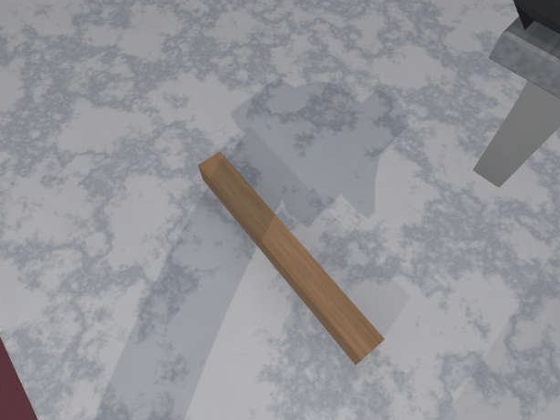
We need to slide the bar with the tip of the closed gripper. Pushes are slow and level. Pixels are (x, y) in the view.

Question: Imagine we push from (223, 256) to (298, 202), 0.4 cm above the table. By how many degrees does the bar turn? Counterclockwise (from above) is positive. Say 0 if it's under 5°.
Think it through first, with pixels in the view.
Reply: In the view, it goes mostly right.
The center of mass is at (282, 249).
The push's line passes above the center of mass.
Pushing right, above the center of mass, turns it clockwise.
Answer: -32
